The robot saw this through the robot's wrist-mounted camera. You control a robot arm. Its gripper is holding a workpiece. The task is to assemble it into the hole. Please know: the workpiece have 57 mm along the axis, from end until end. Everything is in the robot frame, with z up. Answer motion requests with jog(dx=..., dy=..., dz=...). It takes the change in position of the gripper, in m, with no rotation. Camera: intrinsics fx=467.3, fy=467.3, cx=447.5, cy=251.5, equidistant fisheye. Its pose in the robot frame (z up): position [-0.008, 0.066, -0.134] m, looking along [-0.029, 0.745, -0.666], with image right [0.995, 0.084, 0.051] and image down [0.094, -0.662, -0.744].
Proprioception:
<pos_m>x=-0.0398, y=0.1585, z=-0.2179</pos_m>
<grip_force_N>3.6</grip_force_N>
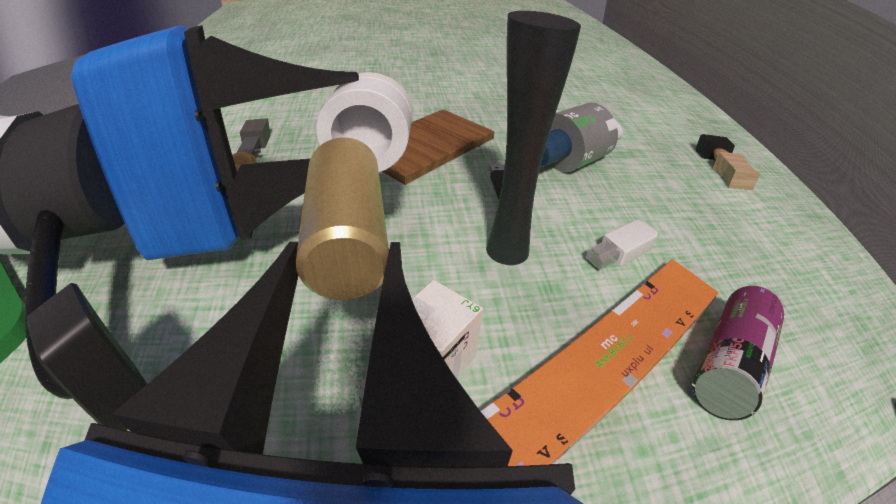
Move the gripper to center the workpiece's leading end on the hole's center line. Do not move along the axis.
jog(dx=0.0025, dy=0.0003, dz=0.0019)
